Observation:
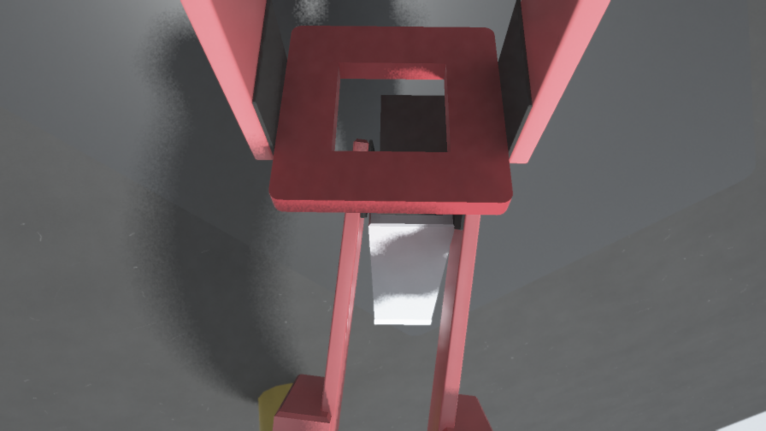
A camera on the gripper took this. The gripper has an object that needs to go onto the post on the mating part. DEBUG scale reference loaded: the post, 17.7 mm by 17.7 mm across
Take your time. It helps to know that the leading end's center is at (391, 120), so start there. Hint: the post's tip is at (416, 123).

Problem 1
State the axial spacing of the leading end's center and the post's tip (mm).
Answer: 12
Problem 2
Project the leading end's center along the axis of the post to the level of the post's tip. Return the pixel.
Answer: (391, 151)
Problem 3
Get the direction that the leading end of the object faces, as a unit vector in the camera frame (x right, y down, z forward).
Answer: [0.01, 0.47, 0.88]
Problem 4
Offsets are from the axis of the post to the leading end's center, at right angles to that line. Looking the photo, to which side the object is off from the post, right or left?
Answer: Left
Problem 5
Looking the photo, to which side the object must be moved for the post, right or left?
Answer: Right
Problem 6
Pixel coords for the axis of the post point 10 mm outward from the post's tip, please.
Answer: (419, 95)
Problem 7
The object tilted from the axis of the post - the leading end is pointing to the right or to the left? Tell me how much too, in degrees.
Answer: 0°
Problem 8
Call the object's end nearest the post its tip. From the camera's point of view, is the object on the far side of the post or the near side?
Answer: The near side
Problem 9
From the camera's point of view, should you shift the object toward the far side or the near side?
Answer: The far side
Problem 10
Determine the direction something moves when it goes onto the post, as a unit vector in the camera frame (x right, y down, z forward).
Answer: [0.01, 0.47, 0.88]
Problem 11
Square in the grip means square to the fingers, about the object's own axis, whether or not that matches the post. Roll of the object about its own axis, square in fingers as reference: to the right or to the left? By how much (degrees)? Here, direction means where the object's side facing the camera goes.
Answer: 0°
